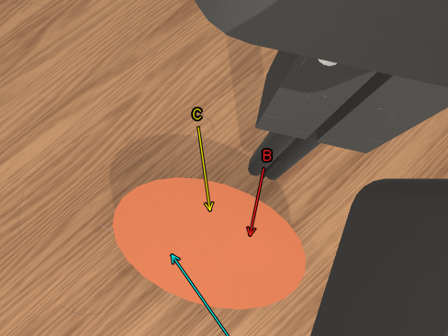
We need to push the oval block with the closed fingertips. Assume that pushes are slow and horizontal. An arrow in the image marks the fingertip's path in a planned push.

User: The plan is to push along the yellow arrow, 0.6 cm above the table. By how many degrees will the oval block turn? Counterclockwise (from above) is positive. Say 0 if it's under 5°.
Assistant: 0
